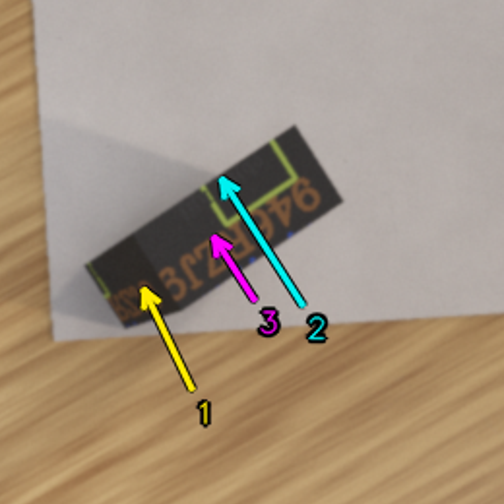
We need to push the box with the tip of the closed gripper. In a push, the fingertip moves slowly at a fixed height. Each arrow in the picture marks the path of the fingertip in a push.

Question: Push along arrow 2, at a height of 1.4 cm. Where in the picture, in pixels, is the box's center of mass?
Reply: [202, 236]

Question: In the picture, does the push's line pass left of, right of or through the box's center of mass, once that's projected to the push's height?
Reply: Right of it

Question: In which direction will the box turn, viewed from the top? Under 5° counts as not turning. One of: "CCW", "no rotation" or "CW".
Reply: CCW
